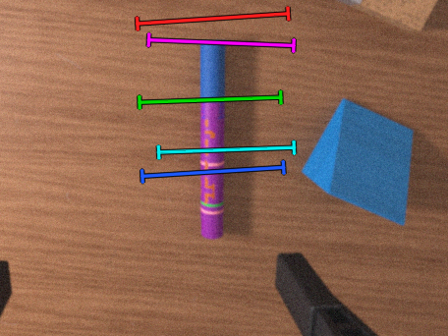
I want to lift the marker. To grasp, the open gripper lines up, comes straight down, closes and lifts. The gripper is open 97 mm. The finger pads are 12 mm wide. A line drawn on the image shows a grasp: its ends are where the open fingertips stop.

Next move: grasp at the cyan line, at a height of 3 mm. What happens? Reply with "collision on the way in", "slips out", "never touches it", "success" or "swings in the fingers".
success
